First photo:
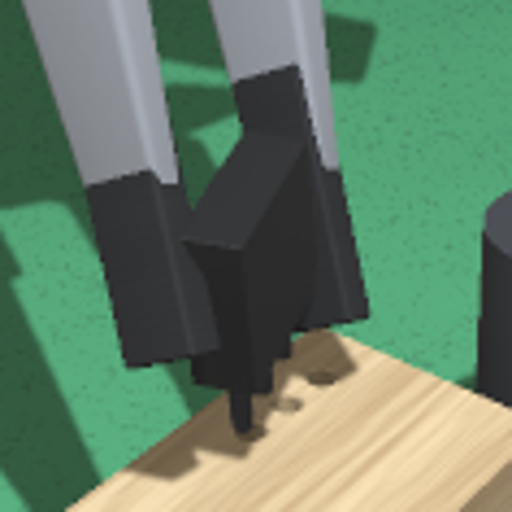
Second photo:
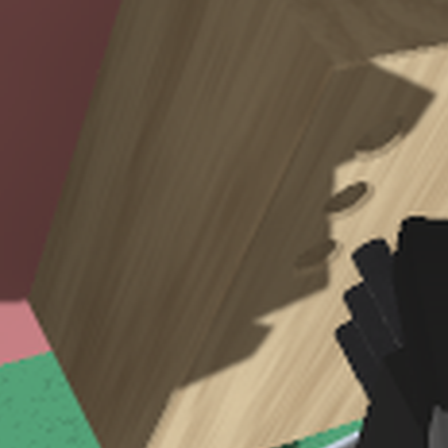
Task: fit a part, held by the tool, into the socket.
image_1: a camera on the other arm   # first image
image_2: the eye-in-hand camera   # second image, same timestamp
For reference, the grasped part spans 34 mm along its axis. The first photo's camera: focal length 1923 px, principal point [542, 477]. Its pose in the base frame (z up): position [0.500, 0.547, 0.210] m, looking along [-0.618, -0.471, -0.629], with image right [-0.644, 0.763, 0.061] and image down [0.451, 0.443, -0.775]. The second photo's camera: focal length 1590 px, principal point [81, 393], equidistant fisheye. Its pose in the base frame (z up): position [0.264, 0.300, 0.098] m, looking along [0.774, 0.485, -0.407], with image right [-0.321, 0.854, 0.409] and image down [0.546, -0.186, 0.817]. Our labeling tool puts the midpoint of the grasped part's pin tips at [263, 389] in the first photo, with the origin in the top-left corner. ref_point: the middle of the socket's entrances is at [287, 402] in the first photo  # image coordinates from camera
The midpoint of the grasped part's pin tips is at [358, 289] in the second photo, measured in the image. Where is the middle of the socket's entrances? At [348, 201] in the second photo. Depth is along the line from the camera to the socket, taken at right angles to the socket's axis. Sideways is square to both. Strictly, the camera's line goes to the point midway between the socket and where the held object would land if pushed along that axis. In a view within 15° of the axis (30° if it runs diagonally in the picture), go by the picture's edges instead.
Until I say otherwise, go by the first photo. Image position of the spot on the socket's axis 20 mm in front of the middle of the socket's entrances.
[284, 285]
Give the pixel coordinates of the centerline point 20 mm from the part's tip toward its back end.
[251, 274]
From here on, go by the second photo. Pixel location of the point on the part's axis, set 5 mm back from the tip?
[385, 340]
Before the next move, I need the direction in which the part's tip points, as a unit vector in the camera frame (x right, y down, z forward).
[-0.40, -0.85, 0.34]
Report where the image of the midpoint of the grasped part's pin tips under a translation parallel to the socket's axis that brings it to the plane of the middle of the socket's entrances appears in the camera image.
[327, 238]
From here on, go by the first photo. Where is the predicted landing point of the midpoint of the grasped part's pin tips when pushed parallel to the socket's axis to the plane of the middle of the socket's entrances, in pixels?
[264, 419]
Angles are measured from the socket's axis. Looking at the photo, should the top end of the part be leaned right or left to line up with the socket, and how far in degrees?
Right, 3°
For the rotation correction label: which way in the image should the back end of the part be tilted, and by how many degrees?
Right, 3°
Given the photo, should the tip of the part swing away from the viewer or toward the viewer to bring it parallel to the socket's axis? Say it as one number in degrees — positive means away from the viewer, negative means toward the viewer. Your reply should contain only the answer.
-4
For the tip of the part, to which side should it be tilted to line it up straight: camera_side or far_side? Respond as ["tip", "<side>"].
["tip", "camera_side"]
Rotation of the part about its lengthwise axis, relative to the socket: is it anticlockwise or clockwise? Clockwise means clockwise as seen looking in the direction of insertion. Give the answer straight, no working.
Anticlockwise
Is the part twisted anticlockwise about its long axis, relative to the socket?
Yes
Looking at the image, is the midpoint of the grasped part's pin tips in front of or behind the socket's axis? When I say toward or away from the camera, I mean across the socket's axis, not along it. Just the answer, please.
In front
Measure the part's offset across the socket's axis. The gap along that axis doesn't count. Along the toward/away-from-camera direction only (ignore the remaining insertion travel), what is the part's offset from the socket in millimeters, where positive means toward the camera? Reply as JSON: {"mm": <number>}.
{"mm": 3.9}
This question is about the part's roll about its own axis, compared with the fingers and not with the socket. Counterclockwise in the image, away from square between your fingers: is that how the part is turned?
Yes
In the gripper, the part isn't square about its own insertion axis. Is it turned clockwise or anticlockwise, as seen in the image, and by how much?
anticlockwise, 19°
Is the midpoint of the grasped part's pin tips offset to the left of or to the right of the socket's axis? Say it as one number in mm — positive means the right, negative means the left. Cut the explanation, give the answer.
-3.3
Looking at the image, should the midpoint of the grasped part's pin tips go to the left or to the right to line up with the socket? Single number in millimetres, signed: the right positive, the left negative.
3.3
